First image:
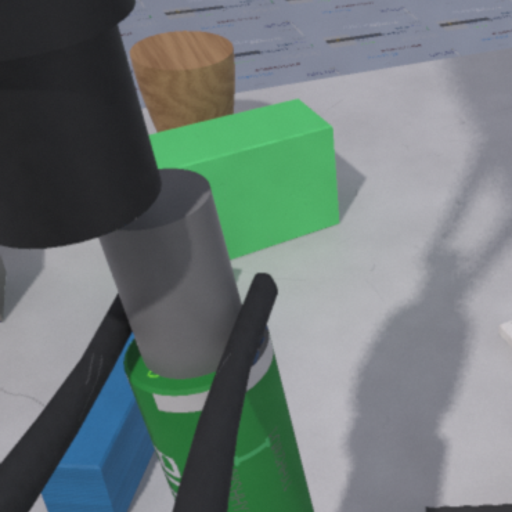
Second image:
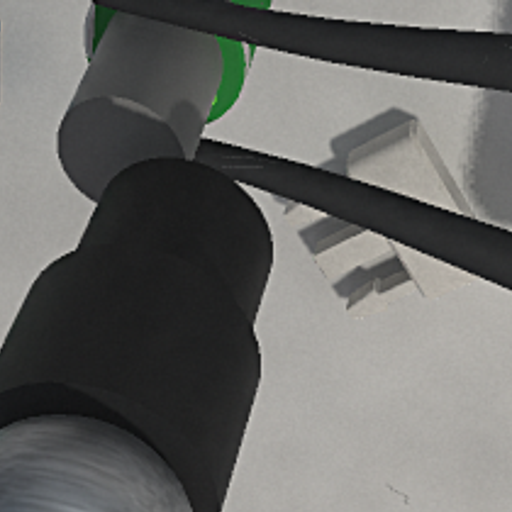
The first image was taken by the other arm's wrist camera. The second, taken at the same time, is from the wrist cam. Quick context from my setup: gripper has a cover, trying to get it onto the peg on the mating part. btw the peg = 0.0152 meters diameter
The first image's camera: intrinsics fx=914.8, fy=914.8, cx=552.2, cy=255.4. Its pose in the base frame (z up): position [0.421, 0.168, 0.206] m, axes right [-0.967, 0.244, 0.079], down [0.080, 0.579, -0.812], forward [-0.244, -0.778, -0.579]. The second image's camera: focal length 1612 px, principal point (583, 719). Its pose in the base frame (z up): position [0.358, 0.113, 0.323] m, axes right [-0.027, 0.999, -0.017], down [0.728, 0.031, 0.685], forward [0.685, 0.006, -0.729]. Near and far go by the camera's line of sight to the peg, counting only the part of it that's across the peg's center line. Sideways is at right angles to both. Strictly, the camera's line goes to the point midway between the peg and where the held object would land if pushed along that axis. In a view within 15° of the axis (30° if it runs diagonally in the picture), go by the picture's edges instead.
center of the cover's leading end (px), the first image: (69, 200)
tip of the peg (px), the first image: (150, 197)
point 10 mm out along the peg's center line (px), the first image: (129, 130)
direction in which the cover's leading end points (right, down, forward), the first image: [-0.01, 0.81, 0.58]
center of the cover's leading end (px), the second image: (185, 238)
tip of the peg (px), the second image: (121, 157)
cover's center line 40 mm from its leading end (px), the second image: (106, 443)
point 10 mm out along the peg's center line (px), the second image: (103, 201)
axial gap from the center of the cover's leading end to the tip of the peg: 5.5 mm
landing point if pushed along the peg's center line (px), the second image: (194, 213)
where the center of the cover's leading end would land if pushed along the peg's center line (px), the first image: (83, 237)
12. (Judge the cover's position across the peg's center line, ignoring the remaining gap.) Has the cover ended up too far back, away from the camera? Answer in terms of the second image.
Yes
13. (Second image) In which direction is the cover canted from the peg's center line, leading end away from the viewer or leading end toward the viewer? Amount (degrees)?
0°
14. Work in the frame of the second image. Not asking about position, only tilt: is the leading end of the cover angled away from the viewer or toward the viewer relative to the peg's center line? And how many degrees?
0°
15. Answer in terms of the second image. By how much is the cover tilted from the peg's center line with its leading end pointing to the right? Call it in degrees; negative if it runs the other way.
1
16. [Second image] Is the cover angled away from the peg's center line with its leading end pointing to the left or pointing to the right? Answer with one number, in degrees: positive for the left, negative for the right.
-1
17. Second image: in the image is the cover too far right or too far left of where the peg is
too far right
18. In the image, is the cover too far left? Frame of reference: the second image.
No
